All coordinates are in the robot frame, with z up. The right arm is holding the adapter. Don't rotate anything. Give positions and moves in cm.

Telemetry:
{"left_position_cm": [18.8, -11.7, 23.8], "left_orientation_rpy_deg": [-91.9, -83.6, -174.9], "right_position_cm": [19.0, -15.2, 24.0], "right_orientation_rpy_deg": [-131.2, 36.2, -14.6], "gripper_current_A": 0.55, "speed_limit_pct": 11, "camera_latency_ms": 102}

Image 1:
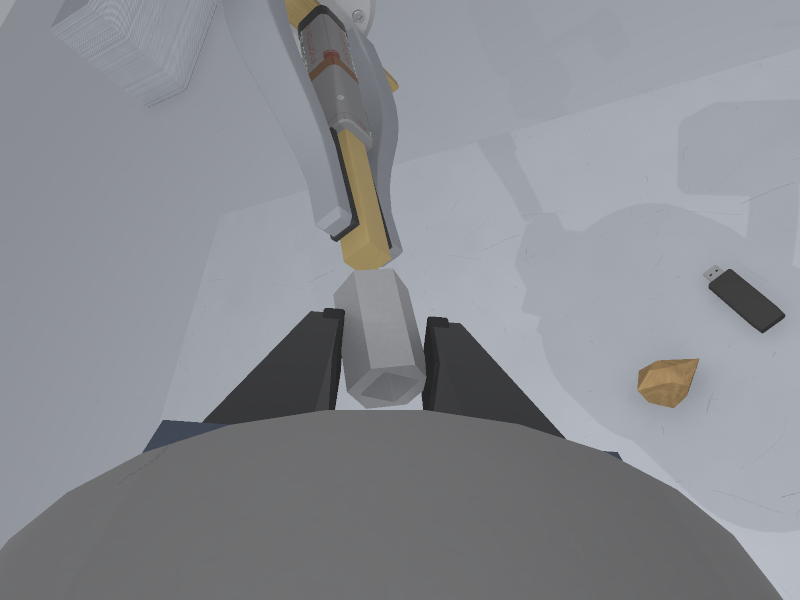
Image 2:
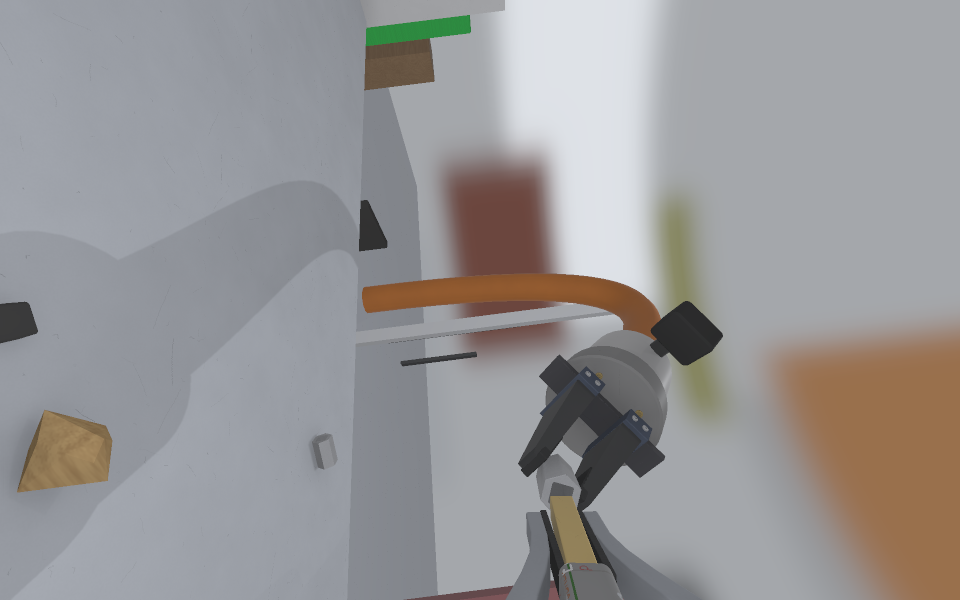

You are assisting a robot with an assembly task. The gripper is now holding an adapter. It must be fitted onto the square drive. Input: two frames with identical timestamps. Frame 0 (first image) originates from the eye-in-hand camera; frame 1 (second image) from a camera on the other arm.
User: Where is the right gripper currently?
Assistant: [19.0, -15.2, 24.0]
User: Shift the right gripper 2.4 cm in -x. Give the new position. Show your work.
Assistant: Now at [19.0, -15.2, 24.0]
Move by [-2.4, 0.0, 0.0]
x: 19.0 - 2.4 = 16.6
y: -15.2 + 0.0 = -15.2
z: 24.0 + 0.0 = 24.0
Answer: [16.6, -15.2, 24.0]
